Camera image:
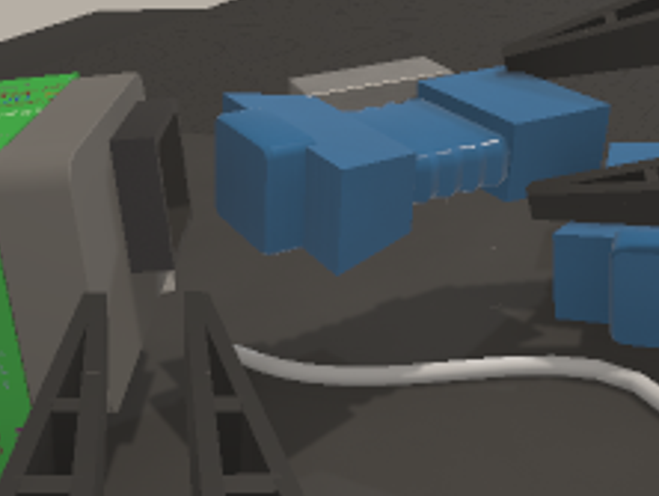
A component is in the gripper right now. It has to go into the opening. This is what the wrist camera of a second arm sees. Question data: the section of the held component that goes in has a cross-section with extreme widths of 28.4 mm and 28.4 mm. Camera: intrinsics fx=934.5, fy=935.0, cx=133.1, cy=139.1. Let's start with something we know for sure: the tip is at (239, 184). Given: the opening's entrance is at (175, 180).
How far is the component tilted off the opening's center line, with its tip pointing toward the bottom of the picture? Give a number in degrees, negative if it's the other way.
+7
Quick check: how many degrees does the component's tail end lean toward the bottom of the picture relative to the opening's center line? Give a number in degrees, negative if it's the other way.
-7
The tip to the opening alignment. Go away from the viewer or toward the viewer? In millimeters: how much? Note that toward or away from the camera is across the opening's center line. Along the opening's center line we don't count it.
Hard to tell from this view: somewhere between 1.0 mm toward and 15.0 mm away. A closer look or another angle would help.
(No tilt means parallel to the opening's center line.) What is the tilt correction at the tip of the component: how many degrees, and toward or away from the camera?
32° away from the camera
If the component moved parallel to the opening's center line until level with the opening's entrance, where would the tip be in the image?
(171, 189)
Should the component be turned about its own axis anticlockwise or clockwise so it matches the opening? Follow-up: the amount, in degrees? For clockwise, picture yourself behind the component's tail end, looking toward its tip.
Clockwise, 6 deg
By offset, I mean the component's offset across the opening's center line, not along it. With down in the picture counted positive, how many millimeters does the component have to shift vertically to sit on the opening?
-2.1 mm
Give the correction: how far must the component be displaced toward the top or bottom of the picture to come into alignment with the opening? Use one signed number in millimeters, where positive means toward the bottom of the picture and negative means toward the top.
-2.1 mm
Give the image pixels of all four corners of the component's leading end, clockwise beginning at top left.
(214, 115), (266, 152), (265, 256), (215, 211)
